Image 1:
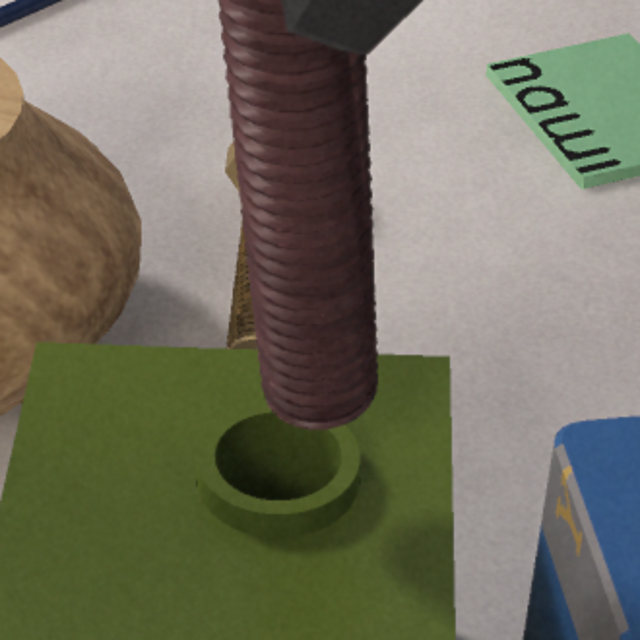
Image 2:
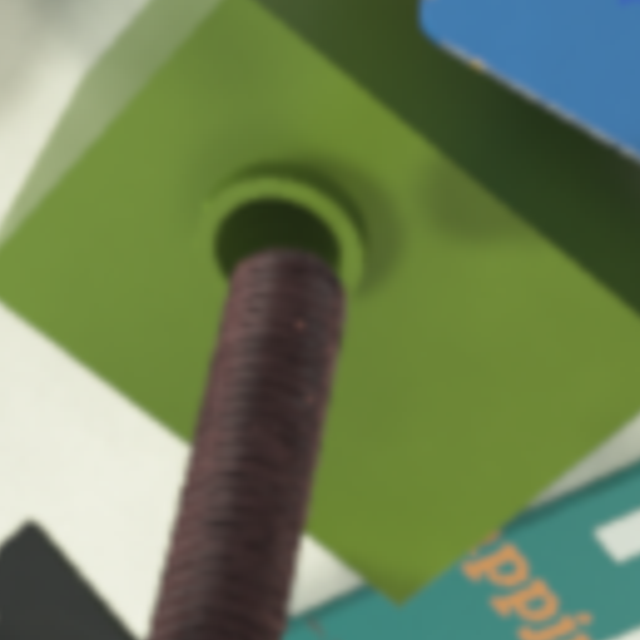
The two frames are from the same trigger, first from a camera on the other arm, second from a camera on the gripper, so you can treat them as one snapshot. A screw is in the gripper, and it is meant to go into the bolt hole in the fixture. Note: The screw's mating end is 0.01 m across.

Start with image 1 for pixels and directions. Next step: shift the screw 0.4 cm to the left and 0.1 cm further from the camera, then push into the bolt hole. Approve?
No. Swing the screw's rear end 4 deg to the right and 7 deg further from the camera, pivoting on its tip. Then make that move, and push it straight in.
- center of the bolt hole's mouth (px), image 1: (278, 455)
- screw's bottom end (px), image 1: (320, 388)
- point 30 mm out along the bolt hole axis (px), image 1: (280, 176)
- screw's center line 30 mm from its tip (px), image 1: (299, 116)
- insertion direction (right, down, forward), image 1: [0.04, 0.71, 0.71]
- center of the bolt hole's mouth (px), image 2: (277, 253)
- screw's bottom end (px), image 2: (289, 292)
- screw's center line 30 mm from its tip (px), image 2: (230, 564)
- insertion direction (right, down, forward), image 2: [0.23, -0.61, 0.76]
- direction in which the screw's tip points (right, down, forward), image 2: [0.16, -0.72, 0.68]
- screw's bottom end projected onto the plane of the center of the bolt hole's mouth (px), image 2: (311, 234)
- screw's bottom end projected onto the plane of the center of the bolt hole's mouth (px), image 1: (318, 463)
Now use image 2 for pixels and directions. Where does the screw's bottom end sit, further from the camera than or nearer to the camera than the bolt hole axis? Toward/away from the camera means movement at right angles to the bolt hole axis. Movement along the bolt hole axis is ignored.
nearer
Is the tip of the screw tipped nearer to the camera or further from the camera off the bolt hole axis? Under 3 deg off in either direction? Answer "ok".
nearer
